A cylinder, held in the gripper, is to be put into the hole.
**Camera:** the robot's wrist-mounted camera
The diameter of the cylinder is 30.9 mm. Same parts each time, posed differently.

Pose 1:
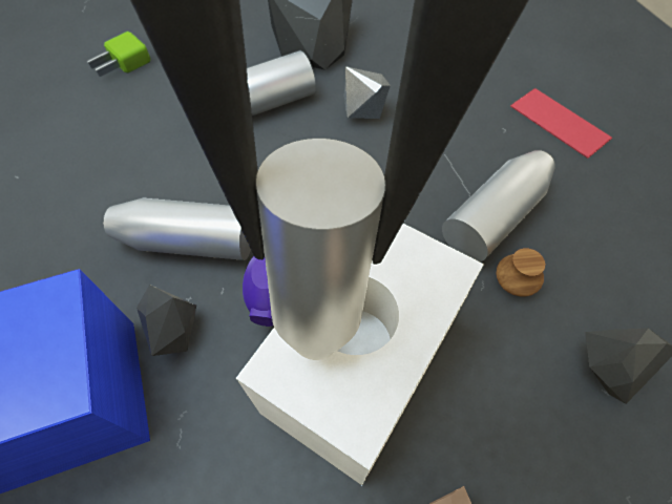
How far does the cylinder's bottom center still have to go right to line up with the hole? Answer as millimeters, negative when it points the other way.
15.8
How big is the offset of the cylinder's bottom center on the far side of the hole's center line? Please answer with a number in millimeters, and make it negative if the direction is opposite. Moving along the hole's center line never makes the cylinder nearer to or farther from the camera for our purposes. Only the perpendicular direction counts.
-14.6
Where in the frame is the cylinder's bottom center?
(316, 337)
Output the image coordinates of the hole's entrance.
(355, 313)
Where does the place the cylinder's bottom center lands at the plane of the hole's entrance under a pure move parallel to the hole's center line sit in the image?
(317, 347)
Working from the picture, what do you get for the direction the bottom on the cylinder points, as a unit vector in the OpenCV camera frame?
[-0.05, 0.61, 0.79]

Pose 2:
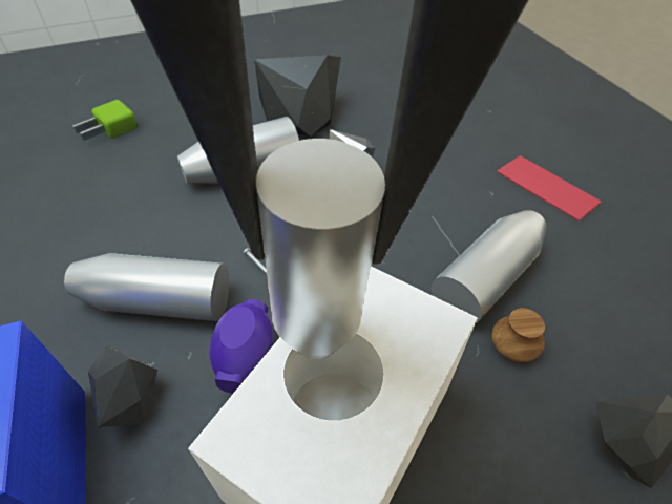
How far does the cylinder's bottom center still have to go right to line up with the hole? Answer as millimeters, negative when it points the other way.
6.1
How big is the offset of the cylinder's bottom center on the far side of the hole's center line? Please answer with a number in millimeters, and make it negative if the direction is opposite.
13.7
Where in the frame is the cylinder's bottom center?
(316, 337)
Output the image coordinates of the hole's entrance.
(333, 371)
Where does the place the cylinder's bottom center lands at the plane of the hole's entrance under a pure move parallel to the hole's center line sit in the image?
(316, 338)
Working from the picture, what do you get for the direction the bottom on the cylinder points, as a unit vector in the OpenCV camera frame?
[-0.05, 0.61, 0.79]

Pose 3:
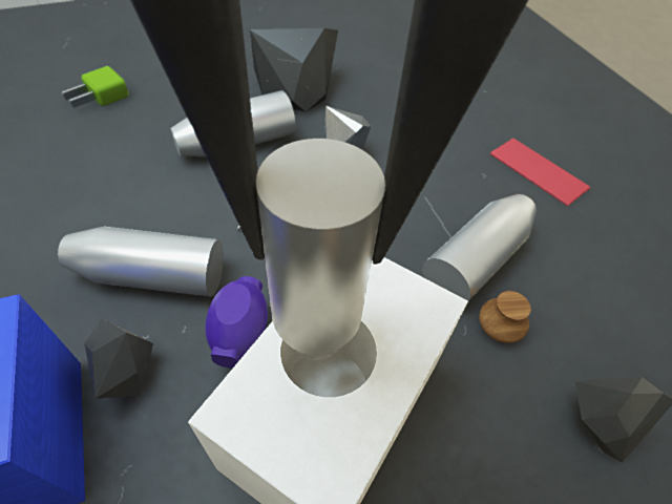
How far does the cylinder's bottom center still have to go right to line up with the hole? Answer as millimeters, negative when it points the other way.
5.0
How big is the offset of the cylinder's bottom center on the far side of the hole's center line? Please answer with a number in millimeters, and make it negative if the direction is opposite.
4.8
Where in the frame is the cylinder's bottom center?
(316, 337)
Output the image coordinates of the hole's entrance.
(328, 350)
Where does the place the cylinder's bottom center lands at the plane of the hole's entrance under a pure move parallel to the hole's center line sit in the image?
(316, 338)
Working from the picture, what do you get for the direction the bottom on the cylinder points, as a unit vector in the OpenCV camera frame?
[-0.05, 0.61, 0.79]

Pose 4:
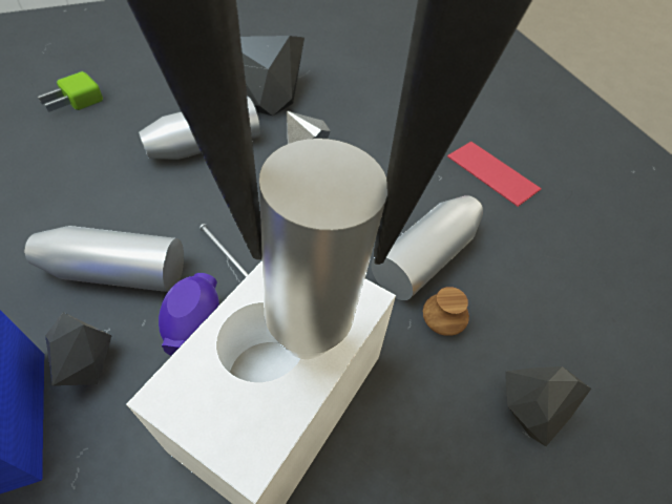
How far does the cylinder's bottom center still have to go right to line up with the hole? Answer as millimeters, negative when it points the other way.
-17.5
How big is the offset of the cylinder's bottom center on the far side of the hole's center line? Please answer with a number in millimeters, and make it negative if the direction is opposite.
-7.7
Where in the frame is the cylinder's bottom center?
(306, 336)
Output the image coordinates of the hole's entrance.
(261, 340)
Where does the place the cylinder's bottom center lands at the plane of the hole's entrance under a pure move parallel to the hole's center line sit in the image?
(306, 352)
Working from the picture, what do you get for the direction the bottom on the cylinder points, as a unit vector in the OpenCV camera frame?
[-0.10, 0.61, 0.79]

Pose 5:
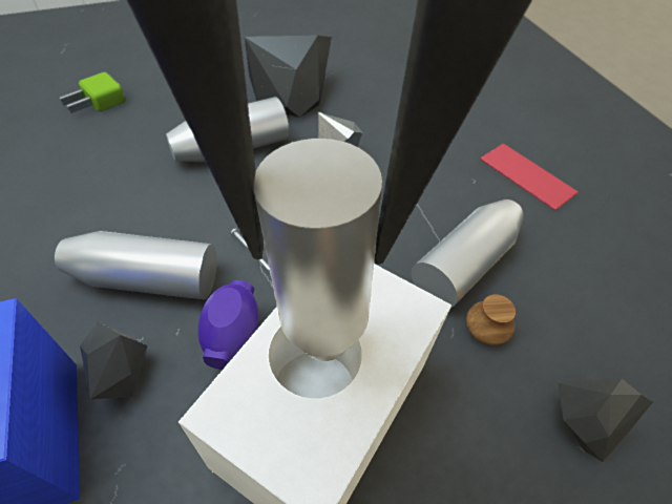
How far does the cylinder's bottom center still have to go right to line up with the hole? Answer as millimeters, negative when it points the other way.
-3.6
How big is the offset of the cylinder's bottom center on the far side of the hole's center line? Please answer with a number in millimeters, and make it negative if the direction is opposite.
2.7
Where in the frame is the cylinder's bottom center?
(325, 338)
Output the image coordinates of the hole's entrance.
(315, 352)
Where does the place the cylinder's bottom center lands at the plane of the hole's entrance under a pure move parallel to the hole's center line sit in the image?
(324, 346)
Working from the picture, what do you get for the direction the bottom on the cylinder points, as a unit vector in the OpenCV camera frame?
[0.01, 0.62, 0.79]

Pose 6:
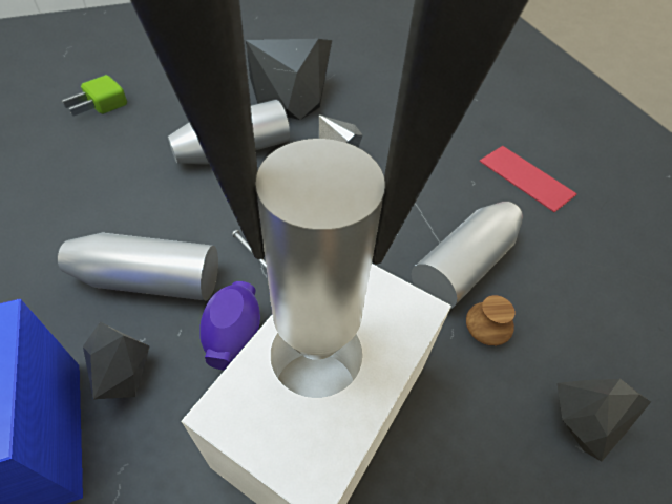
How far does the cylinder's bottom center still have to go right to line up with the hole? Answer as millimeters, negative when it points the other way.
0.1
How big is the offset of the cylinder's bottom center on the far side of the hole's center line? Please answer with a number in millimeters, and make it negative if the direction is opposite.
2.2
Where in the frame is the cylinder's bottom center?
(316, 337)
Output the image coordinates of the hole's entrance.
(316, 352)
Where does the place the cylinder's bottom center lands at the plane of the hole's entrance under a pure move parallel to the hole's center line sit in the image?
(316, 347)
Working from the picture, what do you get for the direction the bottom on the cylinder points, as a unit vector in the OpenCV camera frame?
[-0.04, 0.61, 0.79]
